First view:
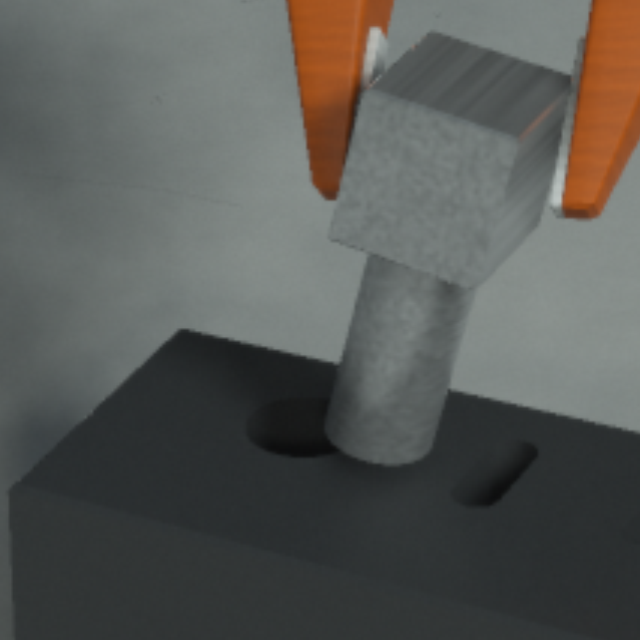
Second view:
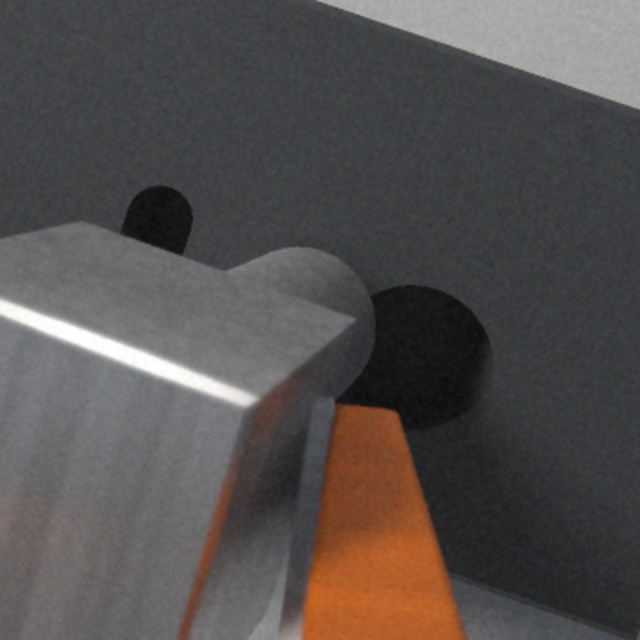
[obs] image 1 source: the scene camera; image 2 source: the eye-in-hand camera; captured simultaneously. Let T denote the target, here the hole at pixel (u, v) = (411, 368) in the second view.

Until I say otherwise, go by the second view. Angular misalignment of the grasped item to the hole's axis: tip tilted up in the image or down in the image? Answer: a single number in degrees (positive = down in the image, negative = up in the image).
0

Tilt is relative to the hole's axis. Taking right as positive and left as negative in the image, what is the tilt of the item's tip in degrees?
10°

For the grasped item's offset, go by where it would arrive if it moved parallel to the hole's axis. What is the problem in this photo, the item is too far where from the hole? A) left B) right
A

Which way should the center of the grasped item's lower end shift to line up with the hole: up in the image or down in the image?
Down

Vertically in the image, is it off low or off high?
High
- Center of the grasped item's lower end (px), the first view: (378, 433)
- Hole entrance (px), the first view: (303, 426)
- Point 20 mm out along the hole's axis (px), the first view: (307, 312)
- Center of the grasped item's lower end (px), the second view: (300, 324)
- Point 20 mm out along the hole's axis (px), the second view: (412, 421)
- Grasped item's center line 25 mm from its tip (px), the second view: (219, 380)
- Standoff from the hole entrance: 3 mm
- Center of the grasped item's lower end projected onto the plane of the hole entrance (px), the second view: (302, 319)
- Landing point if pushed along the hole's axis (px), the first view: (377, 449)

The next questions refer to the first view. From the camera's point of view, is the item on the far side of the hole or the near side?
The near side
